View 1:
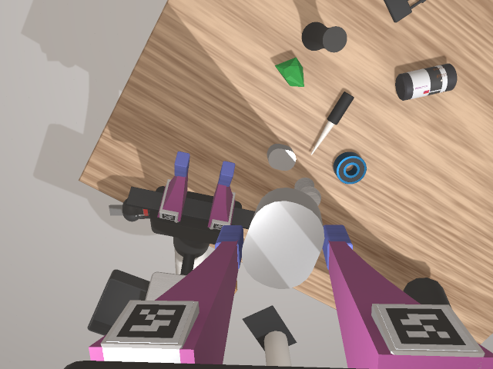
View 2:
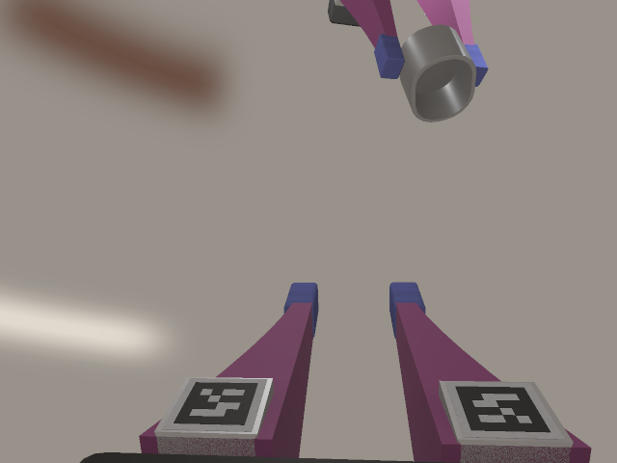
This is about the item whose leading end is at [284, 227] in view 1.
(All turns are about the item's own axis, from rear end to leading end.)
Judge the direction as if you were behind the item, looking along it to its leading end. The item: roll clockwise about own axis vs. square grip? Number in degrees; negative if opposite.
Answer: 21

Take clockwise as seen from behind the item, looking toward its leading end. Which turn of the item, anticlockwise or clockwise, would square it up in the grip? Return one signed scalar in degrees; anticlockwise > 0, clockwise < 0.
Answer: 21

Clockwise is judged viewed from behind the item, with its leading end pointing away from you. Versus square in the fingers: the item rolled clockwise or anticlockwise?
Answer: Clockwise
